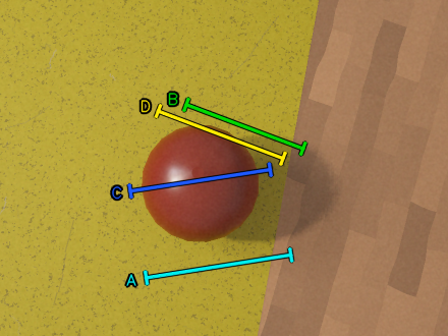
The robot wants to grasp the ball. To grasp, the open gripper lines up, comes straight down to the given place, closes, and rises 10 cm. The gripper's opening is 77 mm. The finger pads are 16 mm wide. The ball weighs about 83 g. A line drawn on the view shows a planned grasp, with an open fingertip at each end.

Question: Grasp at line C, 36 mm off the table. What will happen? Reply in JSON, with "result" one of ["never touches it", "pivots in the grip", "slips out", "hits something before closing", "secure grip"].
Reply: {"result": "secure grip"}
